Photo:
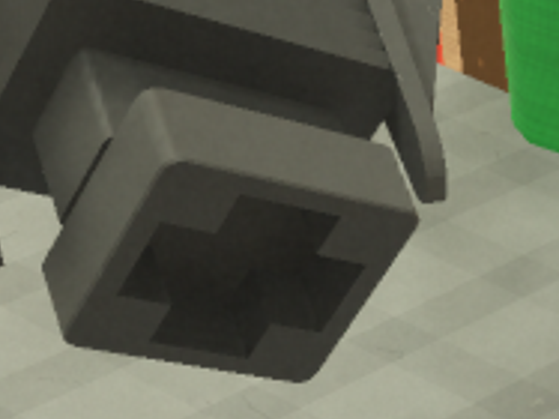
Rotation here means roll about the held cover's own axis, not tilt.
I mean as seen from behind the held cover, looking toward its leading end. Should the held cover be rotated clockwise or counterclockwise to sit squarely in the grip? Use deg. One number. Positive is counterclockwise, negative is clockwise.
-28

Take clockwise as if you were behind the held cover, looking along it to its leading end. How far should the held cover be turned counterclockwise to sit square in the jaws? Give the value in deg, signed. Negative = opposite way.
-28

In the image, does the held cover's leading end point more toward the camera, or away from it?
Toward
